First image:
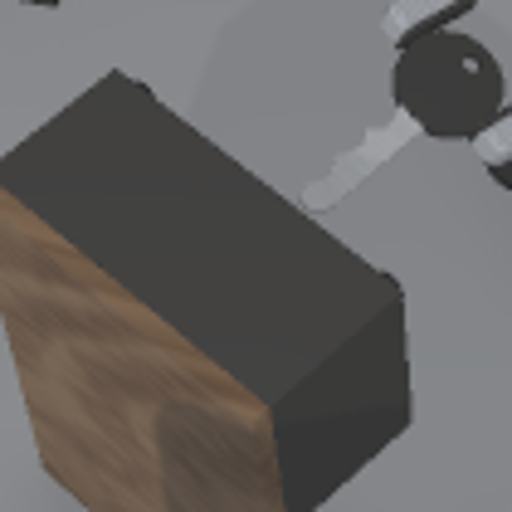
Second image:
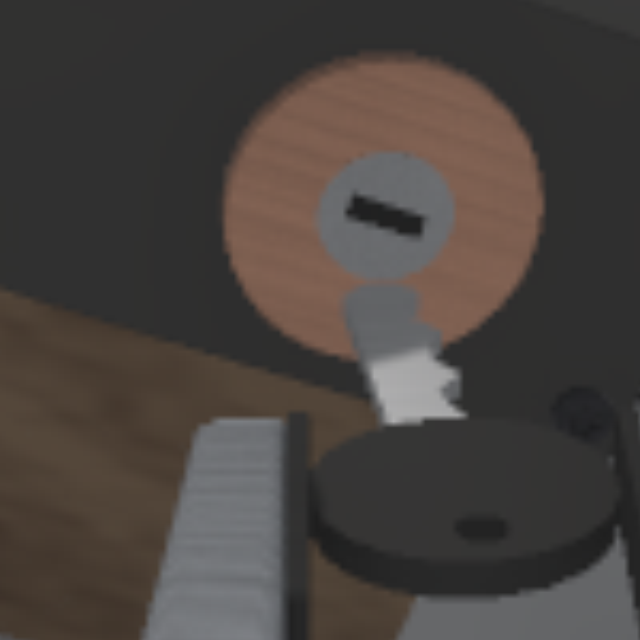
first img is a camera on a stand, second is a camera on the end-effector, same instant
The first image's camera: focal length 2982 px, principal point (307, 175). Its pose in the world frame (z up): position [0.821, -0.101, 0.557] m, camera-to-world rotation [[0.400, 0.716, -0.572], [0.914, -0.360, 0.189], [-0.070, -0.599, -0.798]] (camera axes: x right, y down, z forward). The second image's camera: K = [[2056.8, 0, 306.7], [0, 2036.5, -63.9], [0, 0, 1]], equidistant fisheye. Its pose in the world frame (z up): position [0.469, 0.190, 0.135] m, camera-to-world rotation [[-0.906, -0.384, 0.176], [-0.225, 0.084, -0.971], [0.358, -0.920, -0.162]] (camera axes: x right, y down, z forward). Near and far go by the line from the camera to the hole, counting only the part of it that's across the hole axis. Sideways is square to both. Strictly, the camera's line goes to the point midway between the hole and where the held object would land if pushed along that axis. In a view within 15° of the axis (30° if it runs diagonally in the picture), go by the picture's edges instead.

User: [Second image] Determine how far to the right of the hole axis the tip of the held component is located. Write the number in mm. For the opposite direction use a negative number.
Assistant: -3.4
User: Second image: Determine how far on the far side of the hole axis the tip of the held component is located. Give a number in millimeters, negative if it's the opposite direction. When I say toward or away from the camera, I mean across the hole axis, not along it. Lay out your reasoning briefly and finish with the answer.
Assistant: The second image: leading end at (378, 291), hole at (385, 216)
The first image: leading end at (304, 206), hole at (260, 224)
Let g be the gap along the axis, d the offset away from the second image's camera, and s the offset to the right in the second image
s ≈ -3.4 mm
In the second image it looks 6.2 mm out along the axis: 0.38 g + 0.93 d + 0.02 s = 6.2
In the first image it looks 9.1 mm out along the axis: 0.93 g - 0.35 d + 0.08 s = 9.1
Solving: g = 10.9 mm, d = 2.3 mm
So: +2.3
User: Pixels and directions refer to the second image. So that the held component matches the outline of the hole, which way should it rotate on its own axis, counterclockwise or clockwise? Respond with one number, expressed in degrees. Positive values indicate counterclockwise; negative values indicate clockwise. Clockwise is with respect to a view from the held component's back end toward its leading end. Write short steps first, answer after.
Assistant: Across its leading end, its midline runs from (366, 292) to (390, 290)
Matched to the hole, that would run from (367, 288) to (389, 295)
So it's rolled about 22° counterclockwise
So: -22
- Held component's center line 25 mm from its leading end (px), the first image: (391, 132)
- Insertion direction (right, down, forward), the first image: [-0.71, 0.59, -0.38]
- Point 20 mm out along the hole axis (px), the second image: (420, 294)
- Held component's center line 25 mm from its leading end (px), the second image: (424, 406)
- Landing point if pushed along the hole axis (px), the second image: (361, 249)
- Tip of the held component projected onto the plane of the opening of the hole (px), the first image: (265, 238)
